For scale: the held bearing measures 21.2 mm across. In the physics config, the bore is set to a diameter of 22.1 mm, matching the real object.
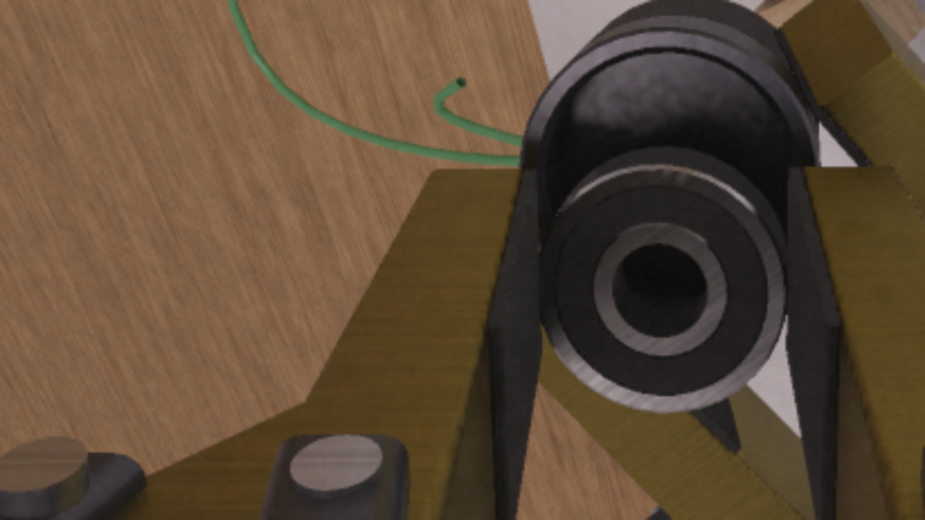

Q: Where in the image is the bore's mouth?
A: (667, 178)
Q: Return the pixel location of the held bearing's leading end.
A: (667, 265)
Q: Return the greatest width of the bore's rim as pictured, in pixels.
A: 252
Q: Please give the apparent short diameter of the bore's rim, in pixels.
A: 242
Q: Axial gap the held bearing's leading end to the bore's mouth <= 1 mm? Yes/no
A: yes
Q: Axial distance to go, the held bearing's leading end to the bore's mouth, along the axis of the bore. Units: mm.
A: 0.2 mm
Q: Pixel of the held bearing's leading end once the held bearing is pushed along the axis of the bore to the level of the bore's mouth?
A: (667, 264)
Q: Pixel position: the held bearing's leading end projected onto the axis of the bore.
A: (667, 179)
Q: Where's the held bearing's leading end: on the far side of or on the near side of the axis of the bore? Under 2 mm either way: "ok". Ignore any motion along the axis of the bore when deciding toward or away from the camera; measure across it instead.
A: far side
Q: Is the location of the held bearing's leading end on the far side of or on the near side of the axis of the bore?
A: far side
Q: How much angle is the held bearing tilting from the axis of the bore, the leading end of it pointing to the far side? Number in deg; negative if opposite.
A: 0
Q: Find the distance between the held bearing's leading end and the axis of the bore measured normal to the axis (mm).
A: 7.7
